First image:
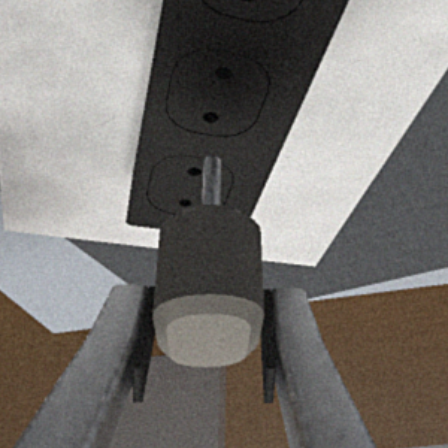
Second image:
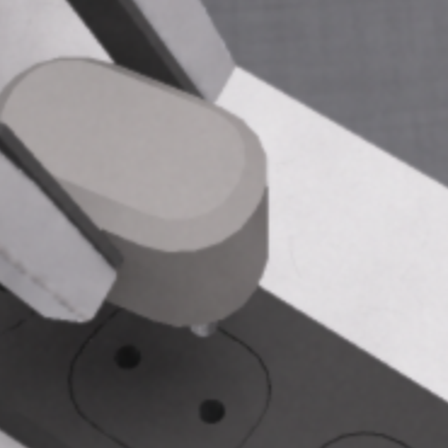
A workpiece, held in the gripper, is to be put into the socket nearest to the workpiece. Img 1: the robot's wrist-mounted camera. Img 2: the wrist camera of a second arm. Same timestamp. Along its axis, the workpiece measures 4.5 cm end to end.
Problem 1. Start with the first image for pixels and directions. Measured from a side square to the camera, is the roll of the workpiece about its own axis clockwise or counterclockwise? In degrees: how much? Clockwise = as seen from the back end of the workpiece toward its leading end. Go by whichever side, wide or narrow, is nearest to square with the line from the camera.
counterclockwise, 0.2°
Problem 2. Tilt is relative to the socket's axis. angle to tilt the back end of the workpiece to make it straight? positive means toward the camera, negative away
+2.5°
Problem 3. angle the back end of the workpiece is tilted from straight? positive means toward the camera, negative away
-2.5°
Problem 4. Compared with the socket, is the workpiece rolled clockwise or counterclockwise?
counterclockwise
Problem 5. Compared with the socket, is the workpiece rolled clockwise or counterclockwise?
counterclockwise
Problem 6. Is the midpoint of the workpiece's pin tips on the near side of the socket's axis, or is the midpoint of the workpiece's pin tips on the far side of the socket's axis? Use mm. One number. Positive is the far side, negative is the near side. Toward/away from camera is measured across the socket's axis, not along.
0.8
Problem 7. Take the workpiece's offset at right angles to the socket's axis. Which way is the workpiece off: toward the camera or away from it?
Away from the camera, 0.8 mm.
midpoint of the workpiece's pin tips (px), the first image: (212, 180)
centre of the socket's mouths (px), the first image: (216, 96)
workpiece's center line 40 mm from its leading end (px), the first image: (209, 323)
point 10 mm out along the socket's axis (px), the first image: (215, 121)
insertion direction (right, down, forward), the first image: [-0.04, -0.79, 0.62]
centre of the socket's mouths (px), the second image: (169, 384)
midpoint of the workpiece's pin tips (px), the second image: (150, 303)
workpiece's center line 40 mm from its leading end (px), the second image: (126, 158)
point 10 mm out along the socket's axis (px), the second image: (162, 358)
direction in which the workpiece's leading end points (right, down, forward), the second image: [-0.05, 0.38, 0.92]
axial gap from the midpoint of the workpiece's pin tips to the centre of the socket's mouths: 31.0 mm
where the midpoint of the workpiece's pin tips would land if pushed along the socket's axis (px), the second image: (172, 387)
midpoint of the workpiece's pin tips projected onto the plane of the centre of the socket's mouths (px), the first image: (215, 98)
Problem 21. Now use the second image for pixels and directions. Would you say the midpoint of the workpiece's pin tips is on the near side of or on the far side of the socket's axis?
near side
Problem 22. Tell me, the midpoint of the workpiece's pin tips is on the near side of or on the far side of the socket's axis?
near side
